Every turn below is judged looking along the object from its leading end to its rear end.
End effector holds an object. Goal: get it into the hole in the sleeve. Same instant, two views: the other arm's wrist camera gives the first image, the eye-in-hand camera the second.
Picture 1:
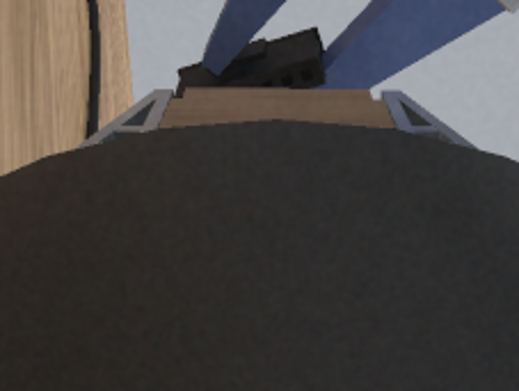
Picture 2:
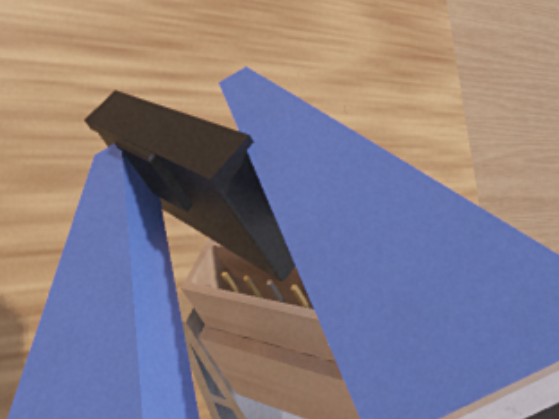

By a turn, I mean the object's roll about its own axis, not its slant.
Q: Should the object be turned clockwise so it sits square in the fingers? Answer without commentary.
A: No

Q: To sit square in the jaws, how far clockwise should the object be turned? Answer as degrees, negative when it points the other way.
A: -31
